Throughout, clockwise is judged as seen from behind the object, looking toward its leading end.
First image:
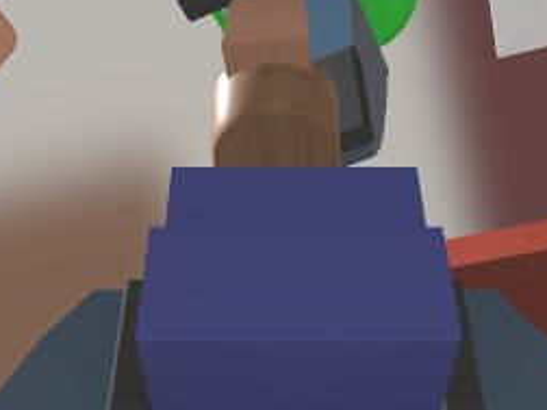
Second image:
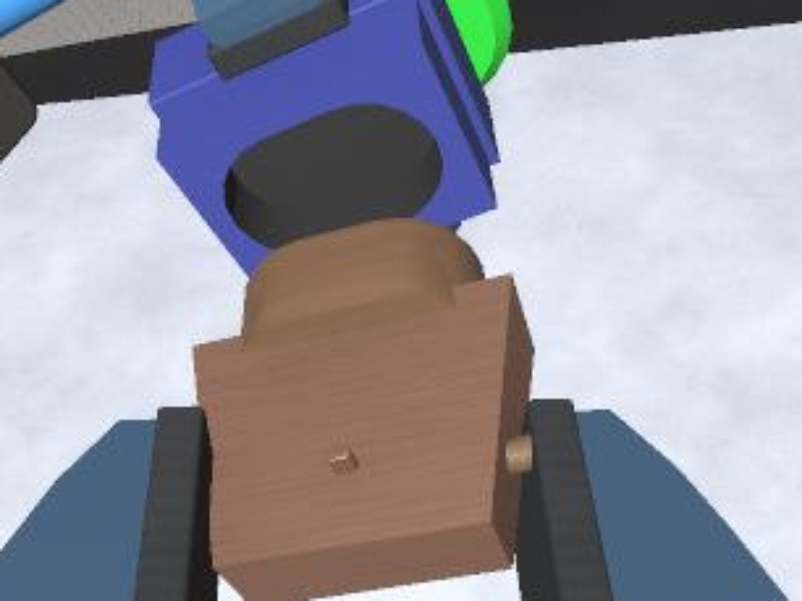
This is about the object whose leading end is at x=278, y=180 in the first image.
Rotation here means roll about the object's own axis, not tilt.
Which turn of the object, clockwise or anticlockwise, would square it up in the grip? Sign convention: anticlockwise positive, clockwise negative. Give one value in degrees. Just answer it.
-18.8
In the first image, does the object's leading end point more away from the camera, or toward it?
toward
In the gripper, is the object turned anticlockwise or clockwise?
anticlockwise
